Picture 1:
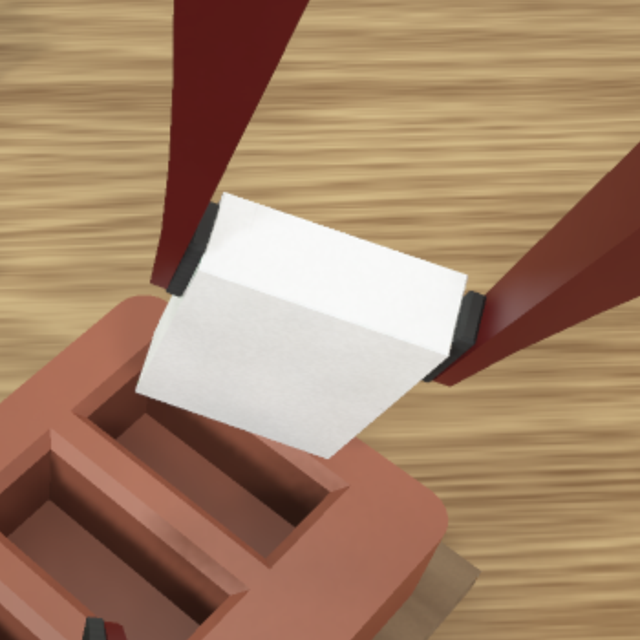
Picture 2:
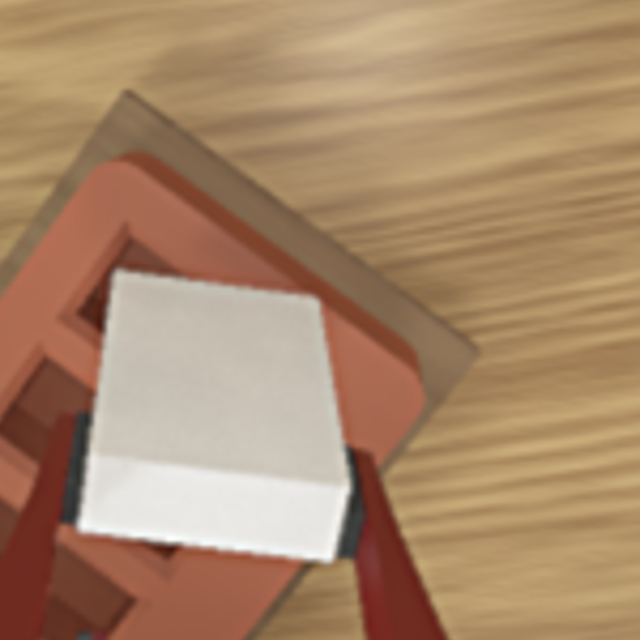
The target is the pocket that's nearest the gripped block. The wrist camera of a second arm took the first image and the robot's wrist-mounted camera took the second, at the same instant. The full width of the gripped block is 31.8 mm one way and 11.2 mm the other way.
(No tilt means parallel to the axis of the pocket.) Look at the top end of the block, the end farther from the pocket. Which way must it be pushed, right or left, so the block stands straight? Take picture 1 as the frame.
Left
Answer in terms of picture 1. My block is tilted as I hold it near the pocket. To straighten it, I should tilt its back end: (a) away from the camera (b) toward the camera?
a
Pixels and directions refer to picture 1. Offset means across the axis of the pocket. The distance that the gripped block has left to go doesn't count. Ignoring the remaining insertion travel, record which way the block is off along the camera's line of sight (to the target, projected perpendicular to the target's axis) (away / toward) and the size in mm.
Away, 6.8 mm
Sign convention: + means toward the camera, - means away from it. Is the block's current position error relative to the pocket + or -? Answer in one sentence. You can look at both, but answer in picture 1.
The error is -.
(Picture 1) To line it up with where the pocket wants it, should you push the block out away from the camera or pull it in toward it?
Pull in
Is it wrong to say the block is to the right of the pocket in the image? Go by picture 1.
No
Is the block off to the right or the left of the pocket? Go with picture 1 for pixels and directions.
It's off to the right.
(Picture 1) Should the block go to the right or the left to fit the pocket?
It should go to the left.
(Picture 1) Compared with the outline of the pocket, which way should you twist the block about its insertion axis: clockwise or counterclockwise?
Twist it clockwise.
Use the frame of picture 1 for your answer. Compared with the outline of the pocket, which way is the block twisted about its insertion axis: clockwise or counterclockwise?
It's twisted counterclockwise.
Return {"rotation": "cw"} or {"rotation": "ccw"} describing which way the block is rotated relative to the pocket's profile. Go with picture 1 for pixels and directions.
{"rotation": "ccw"}
